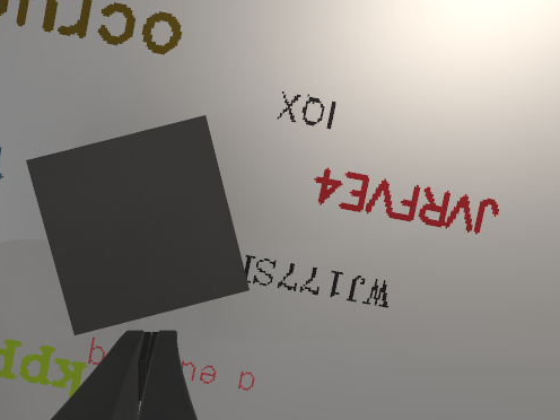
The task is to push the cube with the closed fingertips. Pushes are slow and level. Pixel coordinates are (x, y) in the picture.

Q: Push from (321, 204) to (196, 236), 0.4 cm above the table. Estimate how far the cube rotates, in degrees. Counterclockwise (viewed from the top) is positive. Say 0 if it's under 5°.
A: -20
